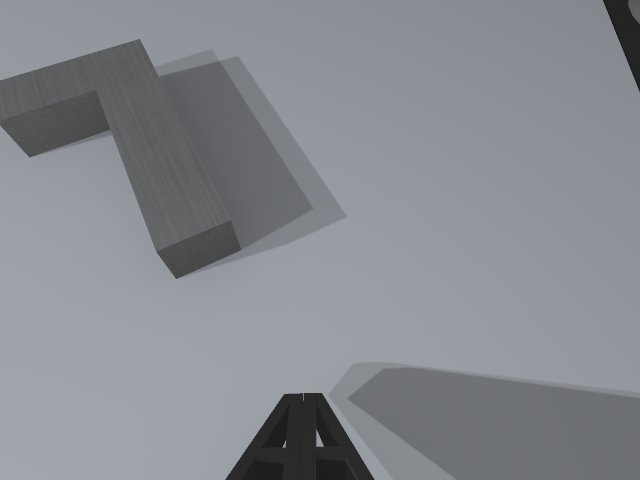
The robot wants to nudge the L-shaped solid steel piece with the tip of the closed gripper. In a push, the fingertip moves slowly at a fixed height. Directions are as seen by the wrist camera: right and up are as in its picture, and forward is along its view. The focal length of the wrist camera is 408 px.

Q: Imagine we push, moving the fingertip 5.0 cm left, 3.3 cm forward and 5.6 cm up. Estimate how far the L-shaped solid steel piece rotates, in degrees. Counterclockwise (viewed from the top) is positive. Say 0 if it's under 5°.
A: 0

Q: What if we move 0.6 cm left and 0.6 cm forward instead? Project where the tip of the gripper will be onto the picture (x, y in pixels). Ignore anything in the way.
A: (281, 394)

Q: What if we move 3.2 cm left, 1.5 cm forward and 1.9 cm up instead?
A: (187, 310)

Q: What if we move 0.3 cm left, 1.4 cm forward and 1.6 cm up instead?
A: (296, 324)
